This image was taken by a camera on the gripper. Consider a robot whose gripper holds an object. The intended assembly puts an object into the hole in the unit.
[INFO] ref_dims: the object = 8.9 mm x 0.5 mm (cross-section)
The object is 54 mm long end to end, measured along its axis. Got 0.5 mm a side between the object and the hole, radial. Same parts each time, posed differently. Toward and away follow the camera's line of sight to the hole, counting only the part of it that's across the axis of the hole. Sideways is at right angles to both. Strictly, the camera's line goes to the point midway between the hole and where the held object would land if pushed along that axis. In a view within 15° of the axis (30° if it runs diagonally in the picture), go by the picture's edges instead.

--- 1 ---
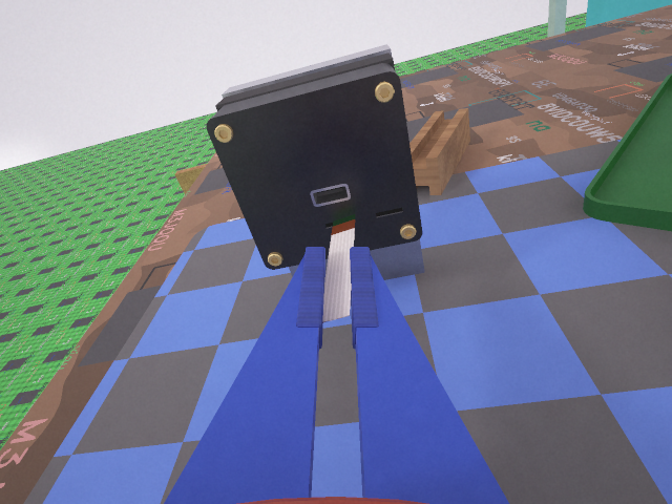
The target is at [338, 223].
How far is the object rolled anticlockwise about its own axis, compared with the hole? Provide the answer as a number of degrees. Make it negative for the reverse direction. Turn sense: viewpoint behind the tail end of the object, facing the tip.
9.0
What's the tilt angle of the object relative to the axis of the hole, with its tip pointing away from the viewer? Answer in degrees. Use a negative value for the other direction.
-0.8
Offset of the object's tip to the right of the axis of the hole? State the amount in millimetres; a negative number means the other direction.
2
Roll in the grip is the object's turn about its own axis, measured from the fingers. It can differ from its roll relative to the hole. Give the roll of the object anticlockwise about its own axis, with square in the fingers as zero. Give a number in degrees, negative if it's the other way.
23.0
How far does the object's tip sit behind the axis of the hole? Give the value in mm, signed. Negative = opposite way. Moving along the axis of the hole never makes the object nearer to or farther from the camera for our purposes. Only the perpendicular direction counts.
-3

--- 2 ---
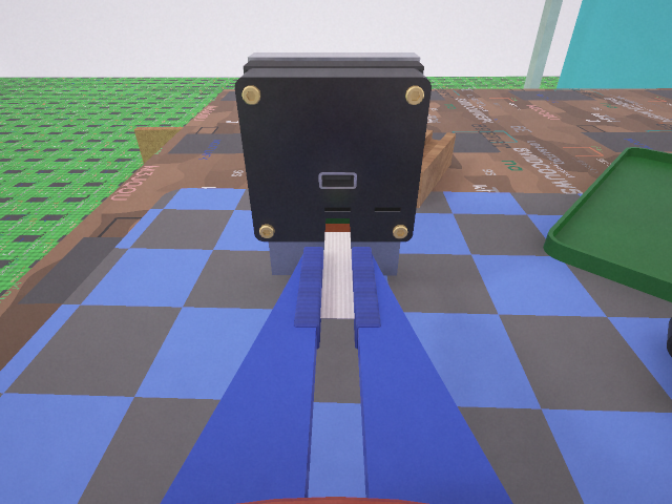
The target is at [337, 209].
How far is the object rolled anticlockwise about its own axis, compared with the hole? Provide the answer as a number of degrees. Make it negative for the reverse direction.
0.0
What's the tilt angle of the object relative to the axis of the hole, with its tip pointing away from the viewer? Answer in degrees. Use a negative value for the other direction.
0.0
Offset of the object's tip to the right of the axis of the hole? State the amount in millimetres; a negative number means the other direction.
0
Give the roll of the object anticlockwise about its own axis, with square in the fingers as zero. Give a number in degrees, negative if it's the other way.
0.0
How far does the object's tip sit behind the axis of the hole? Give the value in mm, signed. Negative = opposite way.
0

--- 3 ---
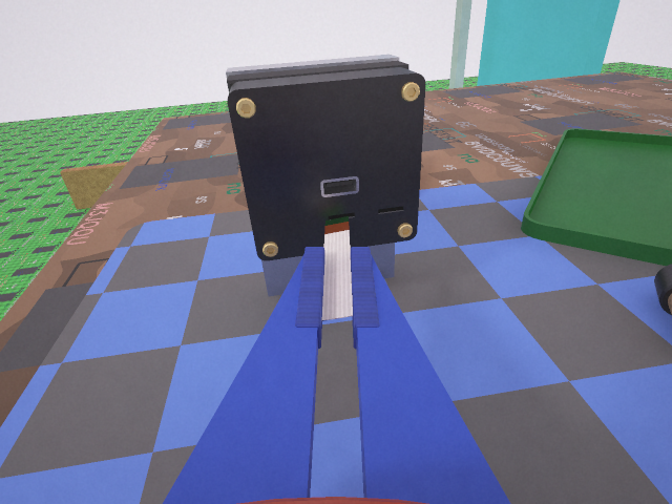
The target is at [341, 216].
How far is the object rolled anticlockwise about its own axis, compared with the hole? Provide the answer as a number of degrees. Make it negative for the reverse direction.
9.6
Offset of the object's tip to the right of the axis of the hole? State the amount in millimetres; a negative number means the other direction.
-2
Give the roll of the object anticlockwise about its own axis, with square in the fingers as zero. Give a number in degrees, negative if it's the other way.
12.9
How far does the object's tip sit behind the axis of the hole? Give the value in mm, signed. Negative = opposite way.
-1

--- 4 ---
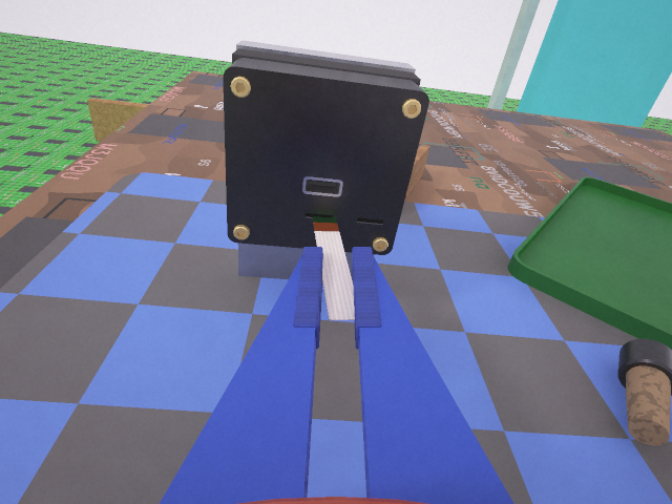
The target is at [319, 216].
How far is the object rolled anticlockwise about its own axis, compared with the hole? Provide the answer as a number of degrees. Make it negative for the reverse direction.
0.9
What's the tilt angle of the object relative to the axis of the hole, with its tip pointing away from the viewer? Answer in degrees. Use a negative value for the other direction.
-1.0
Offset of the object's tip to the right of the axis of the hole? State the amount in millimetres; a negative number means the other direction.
2
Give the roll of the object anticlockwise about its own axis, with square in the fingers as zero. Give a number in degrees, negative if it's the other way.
-6.6
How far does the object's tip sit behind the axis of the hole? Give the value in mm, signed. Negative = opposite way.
0

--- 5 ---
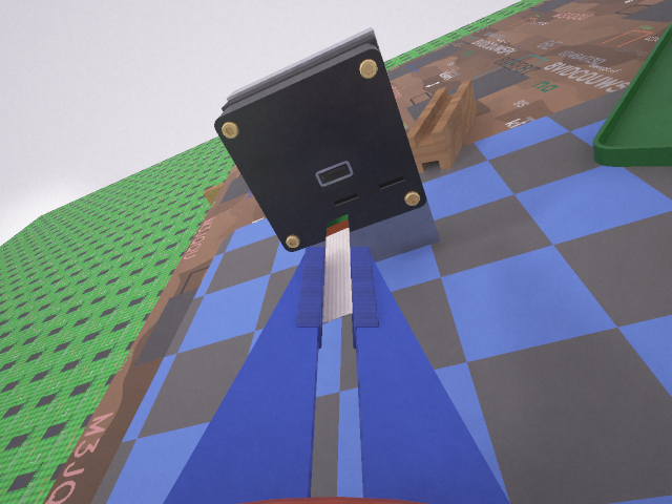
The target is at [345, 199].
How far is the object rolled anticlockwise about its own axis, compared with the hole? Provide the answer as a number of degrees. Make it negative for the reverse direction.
3.8
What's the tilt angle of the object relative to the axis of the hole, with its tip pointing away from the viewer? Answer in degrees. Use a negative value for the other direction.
0.0
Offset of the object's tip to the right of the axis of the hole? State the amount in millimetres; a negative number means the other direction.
-3
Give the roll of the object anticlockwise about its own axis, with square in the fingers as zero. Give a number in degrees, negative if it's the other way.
26.4
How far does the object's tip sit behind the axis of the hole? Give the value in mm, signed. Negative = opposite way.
0

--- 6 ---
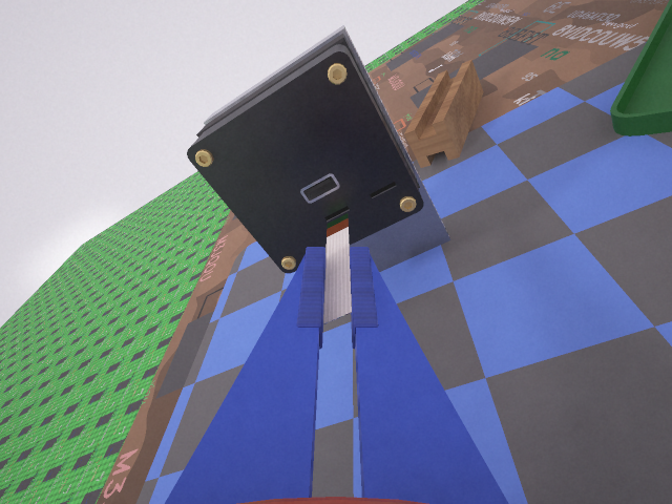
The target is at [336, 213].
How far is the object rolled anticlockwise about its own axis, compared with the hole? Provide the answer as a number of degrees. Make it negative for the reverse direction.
0.0
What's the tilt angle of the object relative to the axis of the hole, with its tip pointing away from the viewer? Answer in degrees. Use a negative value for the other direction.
0.7
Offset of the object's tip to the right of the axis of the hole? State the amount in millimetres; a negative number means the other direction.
0
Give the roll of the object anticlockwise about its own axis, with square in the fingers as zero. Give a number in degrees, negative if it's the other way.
30.5
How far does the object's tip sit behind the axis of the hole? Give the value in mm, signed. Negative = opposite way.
0

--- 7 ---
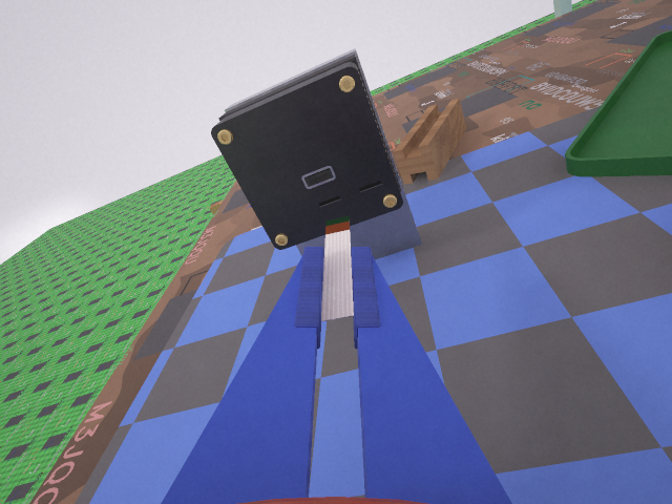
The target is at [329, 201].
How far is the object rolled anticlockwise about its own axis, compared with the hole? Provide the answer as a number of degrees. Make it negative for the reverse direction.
-8.1
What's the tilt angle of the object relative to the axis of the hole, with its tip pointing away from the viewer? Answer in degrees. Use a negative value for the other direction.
-2.4
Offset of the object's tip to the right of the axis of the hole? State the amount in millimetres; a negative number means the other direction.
4
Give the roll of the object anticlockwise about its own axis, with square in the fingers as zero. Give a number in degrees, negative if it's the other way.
14.3
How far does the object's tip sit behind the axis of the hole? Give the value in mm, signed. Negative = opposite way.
-6

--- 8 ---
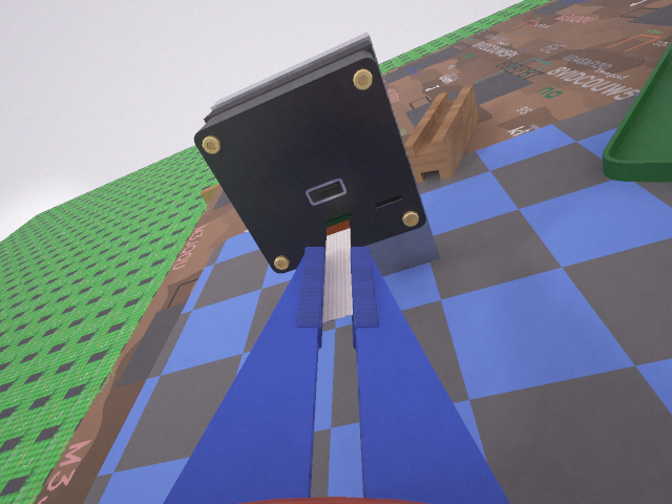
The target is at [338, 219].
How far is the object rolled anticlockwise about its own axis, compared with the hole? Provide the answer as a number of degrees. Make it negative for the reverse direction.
0.0
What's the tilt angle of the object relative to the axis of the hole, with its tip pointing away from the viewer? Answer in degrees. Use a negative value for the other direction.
0.1
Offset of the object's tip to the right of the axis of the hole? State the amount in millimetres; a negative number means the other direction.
0
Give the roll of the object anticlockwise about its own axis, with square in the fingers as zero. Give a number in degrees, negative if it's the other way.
22.2
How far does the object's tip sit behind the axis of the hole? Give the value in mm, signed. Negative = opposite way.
0
